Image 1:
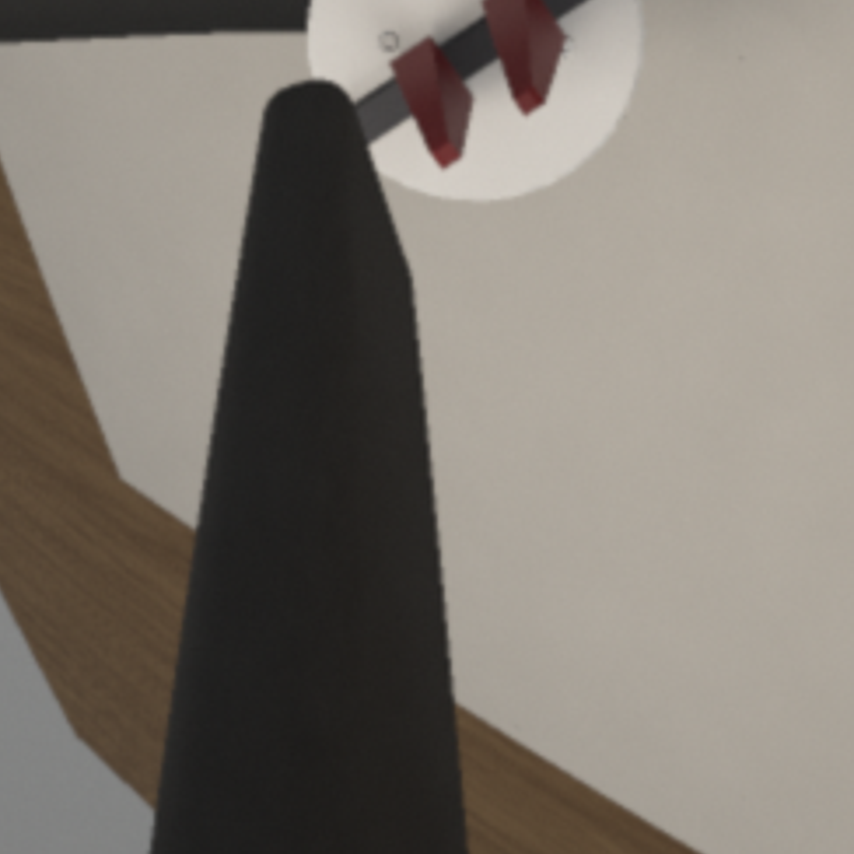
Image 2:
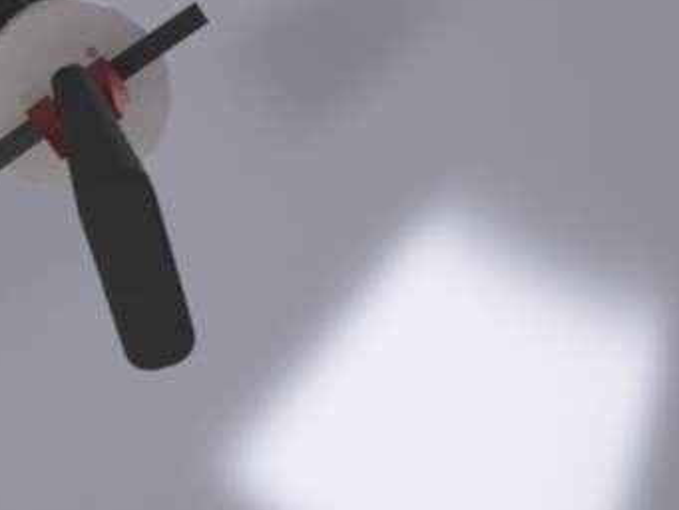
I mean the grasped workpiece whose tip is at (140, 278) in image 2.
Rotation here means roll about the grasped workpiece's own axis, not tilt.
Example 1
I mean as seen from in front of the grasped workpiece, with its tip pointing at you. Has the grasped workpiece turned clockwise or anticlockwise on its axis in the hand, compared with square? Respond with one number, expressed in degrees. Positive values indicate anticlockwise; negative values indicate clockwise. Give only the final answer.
-18.0

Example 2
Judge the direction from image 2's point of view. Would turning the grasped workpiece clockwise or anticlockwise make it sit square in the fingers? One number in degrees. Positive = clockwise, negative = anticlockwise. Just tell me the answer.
-18.0

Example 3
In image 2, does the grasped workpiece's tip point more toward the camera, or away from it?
toward
